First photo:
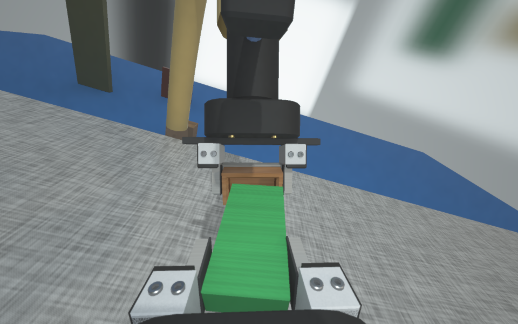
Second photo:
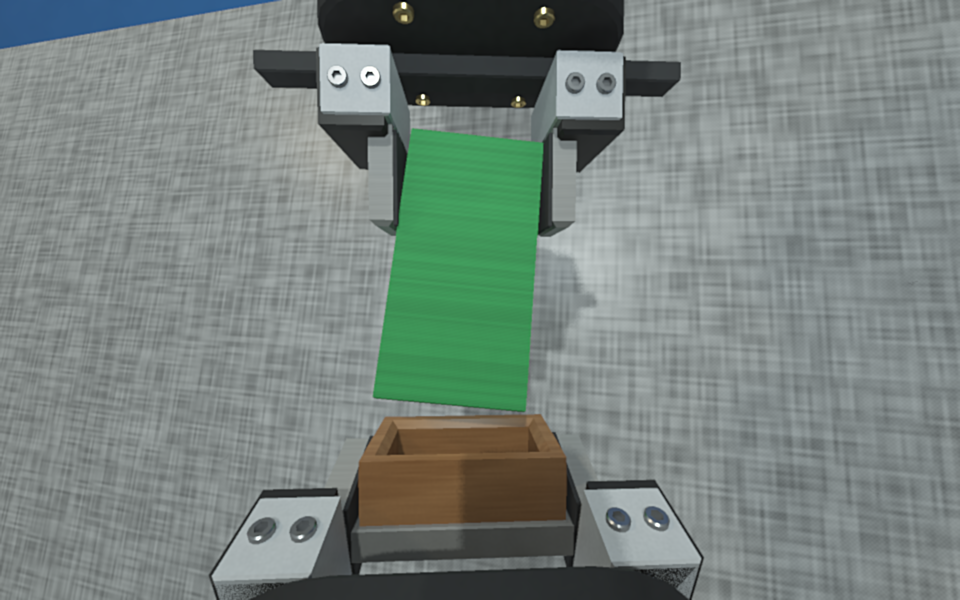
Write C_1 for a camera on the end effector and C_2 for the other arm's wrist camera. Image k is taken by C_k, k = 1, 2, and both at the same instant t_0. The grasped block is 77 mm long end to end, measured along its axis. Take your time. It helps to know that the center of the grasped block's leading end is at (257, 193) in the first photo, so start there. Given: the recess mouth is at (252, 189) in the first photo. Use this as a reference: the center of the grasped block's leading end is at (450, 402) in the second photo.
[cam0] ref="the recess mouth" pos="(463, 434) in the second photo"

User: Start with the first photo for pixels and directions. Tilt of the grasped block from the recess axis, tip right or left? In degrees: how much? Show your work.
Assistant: Tip at (257, 193)
50 mm back along its center line: (251, 251)
If it were straight, that would be at (260, 236)
The difference has a component of 10.6 px left
At about 1.8 px/mm, that's 10.6 / 1.8 = 5.9 mm
Its tail end leans asin(5.9 / 50) = 7° that way, so its tip points right
Answer: 7° right
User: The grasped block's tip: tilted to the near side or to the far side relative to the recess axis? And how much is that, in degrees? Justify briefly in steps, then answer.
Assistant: If it were straight, the grasped block would be seen about 28° from end-on
It's seen about 41° from end-on
Its tail end leans 41 - 28 = 13° to the far side, so its tip points to the near side
Answer: 13° to the near side
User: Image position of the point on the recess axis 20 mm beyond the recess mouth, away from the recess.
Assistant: (252, 201)
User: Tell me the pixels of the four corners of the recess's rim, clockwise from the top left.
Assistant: (228, 179), (276, 179), (275, 199), (228, 199)
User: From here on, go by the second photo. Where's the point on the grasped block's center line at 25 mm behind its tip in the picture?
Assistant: (460, 313)
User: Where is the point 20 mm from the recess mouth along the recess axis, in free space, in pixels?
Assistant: (463, 363)
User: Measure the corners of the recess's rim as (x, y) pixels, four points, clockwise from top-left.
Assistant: (398, 422), (528, 420), (541, 448), (384, 451)
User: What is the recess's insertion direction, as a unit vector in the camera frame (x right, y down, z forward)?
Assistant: [0.00, 1.00, 0.05]
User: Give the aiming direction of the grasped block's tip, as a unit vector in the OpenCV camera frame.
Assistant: [-0.09, 0.98, -0.19]
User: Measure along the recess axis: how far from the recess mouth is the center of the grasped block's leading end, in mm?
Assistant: 9.6 mm
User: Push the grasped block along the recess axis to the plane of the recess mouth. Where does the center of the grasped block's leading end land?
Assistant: (450, 436)
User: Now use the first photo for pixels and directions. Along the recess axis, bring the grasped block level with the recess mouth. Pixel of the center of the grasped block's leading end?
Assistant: (256, 188)
